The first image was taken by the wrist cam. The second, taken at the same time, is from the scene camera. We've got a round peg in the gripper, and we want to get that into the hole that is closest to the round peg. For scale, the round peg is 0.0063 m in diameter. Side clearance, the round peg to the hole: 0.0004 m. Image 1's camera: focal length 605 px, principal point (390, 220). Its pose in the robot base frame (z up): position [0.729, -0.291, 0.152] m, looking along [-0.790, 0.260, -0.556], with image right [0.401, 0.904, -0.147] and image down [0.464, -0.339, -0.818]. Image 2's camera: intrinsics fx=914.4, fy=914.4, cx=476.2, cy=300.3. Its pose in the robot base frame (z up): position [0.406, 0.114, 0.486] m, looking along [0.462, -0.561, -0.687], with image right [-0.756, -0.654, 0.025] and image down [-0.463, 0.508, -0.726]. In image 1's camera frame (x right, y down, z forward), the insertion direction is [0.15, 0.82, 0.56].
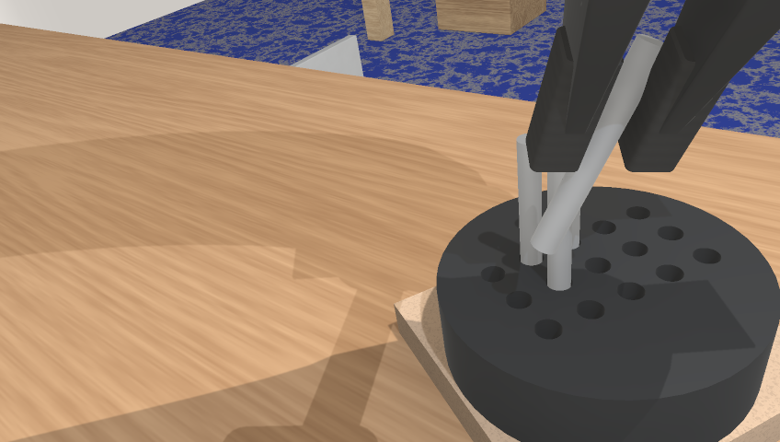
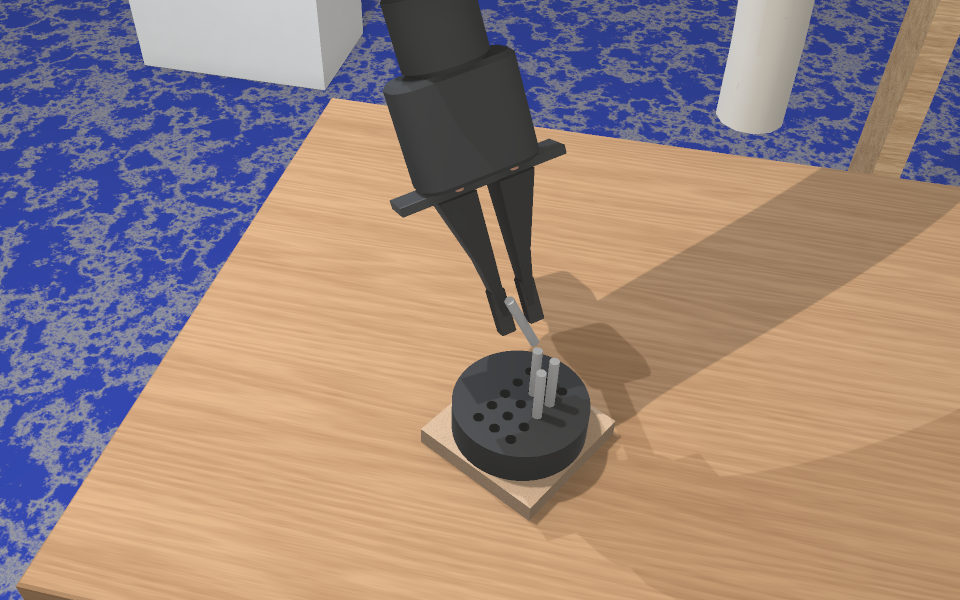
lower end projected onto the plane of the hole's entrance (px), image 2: (531, 370)
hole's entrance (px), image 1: (548, 329)
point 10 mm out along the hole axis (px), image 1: (548, 299)
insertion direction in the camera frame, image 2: [-0.02, 0.73, 0.69]
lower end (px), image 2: (534, 342)
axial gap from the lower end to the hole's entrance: 26.8 mm
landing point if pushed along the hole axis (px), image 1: (543, 330)
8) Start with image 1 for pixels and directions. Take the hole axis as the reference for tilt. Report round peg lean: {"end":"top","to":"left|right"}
{"end":"top","to":"right"}
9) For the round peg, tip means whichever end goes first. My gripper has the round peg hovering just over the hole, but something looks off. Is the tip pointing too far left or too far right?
Too far left.
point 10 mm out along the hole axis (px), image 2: (531, 360)
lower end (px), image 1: (543, 245)
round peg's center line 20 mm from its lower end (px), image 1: (582, 172)
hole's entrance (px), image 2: (530, 371)
